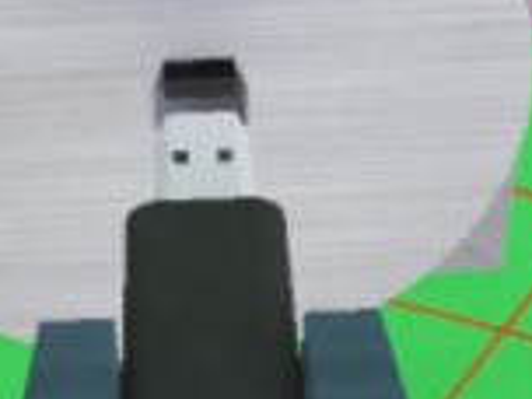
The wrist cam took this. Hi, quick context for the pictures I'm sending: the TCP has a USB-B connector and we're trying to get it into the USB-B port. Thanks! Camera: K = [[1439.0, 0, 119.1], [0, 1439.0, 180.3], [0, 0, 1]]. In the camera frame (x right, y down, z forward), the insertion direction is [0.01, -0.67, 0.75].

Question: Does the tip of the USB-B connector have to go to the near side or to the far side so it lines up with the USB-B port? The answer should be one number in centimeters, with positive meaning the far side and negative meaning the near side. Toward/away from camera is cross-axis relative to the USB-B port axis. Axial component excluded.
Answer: 0.00
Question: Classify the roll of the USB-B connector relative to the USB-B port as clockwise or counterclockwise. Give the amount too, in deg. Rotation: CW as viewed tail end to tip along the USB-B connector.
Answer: 0°
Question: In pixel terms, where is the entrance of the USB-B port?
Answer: (199, 93)
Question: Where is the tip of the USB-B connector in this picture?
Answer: (202, 145)
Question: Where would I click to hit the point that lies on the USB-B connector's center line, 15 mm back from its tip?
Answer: (207, 272)
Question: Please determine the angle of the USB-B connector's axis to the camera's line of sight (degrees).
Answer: 40°
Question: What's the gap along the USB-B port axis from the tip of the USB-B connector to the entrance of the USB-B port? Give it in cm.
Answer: 0.70 cm
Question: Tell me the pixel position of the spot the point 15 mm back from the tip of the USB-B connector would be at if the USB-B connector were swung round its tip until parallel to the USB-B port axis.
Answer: (207, 272)
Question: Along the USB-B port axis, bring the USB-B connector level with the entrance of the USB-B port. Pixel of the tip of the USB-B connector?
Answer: (199, 93)
